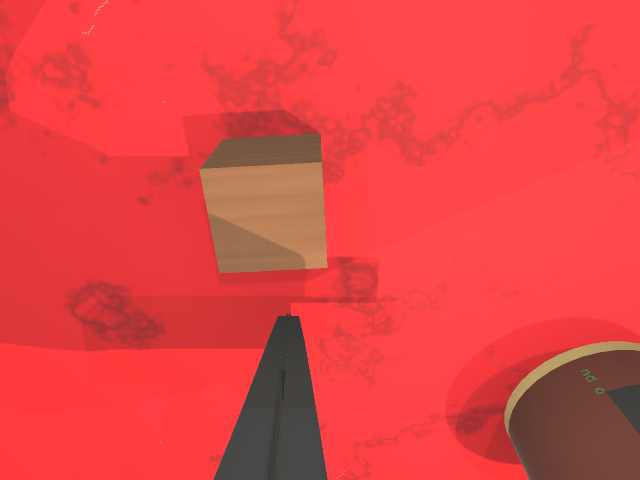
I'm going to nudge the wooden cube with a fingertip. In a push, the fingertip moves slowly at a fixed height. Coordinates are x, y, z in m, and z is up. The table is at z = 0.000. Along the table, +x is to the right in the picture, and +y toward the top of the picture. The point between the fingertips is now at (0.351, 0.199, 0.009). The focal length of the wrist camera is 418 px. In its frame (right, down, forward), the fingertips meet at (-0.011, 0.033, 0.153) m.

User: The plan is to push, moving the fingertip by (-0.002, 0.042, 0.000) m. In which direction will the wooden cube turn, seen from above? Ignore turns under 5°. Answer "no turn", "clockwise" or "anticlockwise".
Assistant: no turn

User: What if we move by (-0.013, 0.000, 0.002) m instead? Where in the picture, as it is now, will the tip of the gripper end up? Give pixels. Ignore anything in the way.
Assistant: (253, 333)

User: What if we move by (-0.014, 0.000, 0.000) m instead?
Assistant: (250, 329)

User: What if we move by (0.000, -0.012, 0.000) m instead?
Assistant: (290, 355)

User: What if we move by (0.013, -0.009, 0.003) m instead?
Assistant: (324, 354)
